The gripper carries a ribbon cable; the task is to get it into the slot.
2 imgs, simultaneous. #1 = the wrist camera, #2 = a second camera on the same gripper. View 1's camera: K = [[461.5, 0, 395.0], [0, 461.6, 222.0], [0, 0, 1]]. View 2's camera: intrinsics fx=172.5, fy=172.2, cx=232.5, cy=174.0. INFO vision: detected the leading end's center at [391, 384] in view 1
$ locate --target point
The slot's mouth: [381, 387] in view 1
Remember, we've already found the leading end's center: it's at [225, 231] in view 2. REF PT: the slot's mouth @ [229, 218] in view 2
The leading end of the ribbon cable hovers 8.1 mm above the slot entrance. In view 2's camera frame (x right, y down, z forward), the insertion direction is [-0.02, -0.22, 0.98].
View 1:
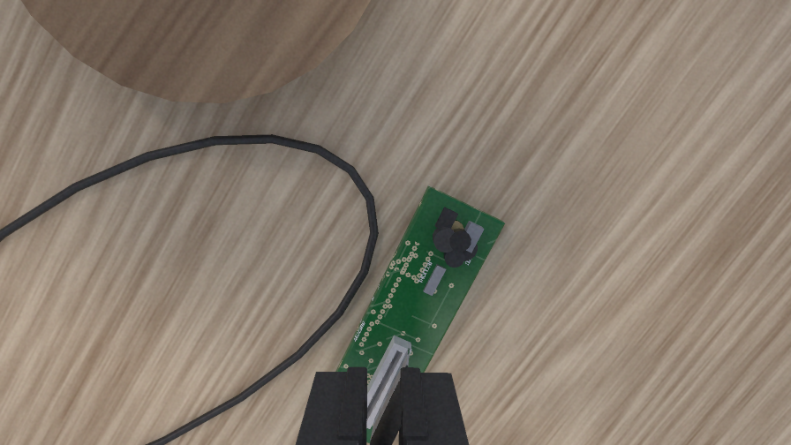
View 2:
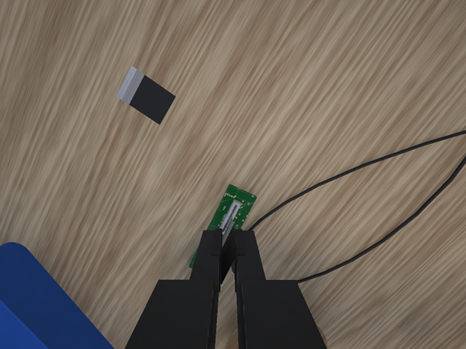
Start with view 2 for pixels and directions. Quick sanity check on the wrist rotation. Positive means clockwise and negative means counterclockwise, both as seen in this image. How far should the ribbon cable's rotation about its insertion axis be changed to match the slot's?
2°
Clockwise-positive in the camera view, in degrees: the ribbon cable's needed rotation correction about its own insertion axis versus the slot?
2°
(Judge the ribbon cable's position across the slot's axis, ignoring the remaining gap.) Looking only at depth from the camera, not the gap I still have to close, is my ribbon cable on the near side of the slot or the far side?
It's on the far side.
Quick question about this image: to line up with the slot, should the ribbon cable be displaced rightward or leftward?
It should be displaced rightward.
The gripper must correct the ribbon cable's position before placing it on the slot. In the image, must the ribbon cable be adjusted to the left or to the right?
To the right
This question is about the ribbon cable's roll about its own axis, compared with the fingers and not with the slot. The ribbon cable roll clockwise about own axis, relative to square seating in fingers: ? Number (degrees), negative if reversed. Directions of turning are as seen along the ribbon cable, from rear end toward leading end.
22
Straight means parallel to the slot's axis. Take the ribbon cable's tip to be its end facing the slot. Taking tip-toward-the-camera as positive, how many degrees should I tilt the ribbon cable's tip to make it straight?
-3 degrees
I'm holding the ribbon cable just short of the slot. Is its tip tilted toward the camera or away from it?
Toward the camera.
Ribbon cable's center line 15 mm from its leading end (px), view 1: [386, 415]
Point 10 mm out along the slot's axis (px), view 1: [381, 407]
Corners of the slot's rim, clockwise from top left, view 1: [397, 351], [402, 353], [366, 421], [361, 419]
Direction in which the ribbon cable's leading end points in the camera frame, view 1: [0.07, -0.17, 0.98]
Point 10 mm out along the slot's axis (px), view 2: [229, 225]
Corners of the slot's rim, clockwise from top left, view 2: [235, 204], [237, 205], [223, 232], [221, 231]
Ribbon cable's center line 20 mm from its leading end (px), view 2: [227, 249]
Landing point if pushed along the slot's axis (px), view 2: [225, 225]
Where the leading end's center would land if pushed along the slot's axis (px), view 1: [391, 369]
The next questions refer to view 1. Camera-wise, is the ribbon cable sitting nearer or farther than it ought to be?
nearer
